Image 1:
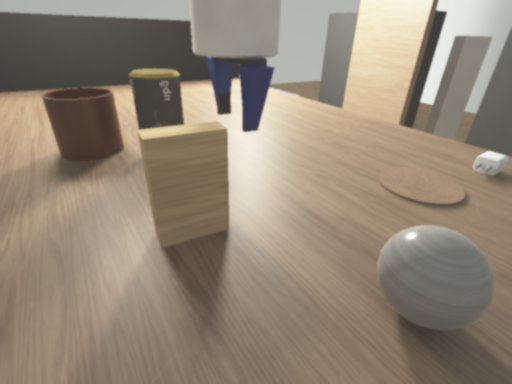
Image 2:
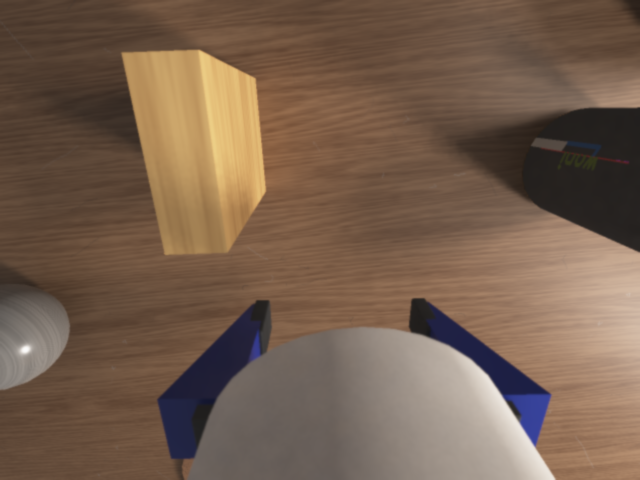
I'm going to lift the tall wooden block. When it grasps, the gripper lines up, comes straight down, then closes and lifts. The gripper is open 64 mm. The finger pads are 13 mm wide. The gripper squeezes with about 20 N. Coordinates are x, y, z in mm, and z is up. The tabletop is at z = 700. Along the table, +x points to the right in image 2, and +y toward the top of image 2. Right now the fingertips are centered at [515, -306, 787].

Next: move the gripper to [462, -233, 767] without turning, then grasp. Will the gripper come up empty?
No
